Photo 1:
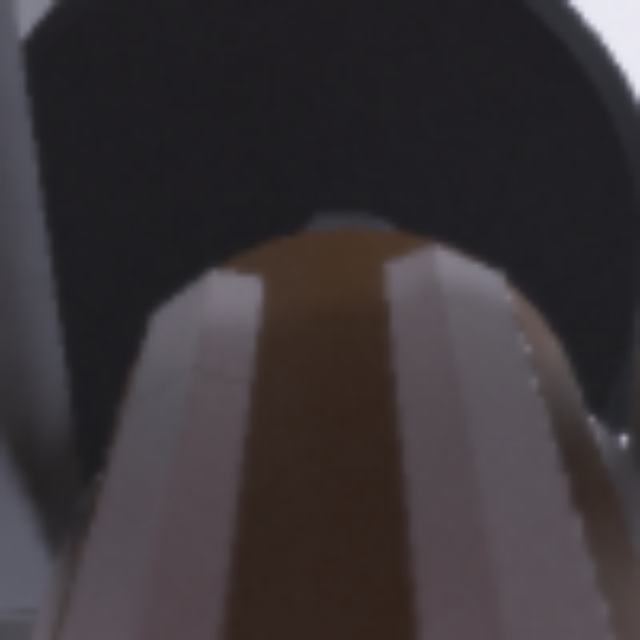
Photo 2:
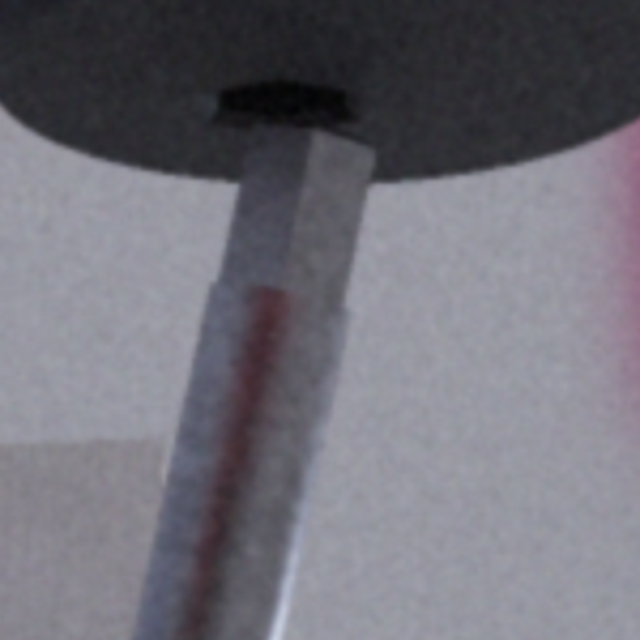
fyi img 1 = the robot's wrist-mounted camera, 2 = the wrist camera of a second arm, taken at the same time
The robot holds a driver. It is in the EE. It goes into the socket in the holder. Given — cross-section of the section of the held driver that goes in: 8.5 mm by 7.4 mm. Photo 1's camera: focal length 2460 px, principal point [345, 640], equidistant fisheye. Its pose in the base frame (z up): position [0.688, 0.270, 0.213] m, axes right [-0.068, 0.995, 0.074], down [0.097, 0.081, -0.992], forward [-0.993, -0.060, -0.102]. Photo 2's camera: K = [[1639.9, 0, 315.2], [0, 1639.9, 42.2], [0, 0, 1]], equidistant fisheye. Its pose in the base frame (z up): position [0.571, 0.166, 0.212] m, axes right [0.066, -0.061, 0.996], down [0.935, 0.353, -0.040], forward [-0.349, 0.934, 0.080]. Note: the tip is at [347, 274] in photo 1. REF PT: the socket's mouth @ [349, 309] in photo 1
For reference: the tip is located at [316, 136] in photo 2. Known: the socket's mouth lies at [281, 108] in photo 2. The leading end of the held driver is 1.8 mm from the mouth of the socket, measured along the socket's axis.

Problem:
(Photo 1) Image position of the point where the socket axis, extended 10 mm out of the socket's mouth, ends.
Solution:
[337, 311]

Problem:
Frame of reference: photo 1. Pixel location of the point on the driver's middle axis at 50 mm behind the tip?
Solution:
[354, 551]

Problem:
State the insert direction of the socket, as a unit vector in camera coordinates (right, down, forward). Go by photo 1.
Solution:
[0.07, -0.14, 0.99]

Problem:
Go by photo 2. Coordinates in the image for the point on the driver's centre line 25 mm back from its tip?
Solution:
[226, 548]

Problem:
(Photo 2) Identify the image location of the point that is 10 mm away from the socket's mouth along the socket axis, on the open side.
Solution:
[283, 270]

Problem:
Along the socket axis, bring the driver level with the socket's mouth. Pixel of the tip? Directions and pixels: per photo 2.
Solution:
[315, 108]

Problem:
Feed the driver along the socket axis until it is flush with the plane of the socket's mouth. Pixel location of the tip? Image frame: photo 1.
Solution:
[349, 274]

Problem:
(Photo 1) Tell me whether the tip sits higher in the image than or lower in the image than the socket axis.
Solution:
higher

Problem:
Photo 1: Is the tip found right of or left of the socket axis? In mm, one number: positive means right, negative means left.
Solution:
0.0

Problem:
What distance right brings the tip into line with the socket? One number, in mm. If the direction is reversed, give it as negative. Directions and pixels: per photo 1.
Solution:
0.0

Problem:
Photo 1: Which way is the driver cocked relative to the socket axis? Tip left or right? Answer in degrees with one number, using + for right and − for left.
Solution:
-4

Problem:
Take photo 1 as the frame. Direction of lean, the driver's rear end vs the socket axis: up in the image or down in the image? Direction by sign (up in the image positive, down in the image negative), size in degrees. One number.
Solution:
-13

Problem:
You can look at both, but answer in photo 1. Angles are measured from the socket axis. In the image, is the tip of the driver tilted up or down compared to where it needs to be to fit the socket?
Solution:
up
